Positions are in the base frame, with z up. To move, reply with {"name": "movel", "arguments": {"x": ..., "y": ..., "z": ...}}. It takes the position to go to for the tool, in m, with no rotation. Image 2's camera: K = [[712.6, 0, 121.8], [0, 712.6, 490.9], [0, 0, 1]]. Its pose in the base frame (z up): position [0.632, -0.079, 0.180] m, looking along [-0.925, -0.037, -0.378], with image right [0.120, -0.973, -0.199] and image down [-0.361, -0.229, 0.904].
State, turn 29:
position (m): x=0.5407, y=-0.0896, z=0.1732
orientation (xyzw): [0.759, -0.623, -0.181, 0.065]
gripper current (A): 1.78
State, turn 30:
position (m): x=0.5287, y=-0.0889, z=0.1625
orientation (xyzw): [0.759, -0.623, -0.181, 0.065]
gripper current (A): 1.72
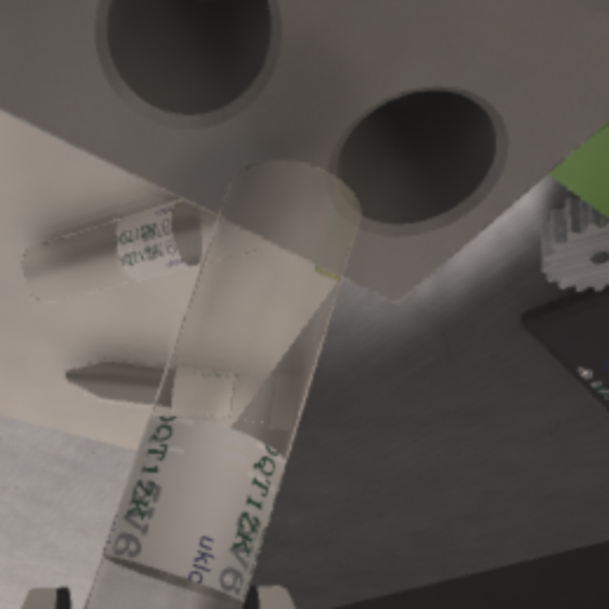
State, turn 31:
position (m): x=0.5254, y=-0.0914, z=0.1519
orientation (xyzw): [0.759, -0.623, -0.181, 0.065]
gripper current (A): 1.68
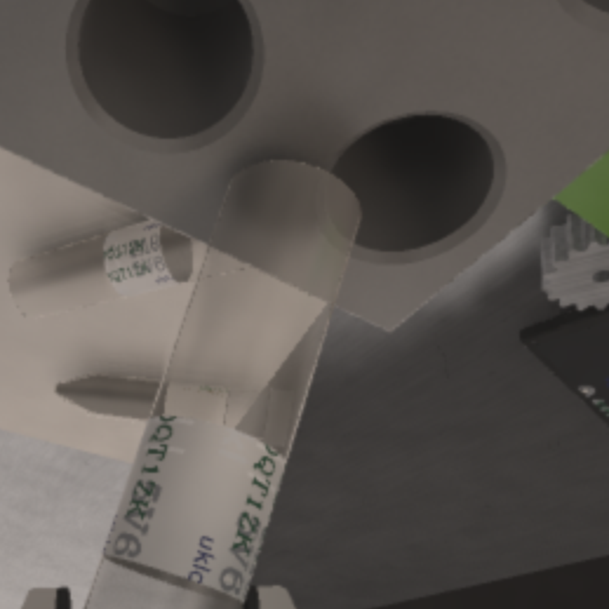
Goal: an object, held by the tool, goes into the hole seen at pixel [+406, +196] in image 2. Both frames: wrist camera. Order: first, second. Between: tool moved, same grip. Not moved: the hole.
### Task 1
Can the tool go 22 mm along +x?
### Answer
{"name": "movel", "arguments": {"x": 0.5474, "y": -0.0914, "z": 0.1519}}
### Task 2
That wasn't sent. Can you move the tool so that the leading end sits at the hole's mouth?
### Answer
{"name": "movel", "arguments": {"x": 0.5279, "y": -0.1097, "z": 0.1471}}
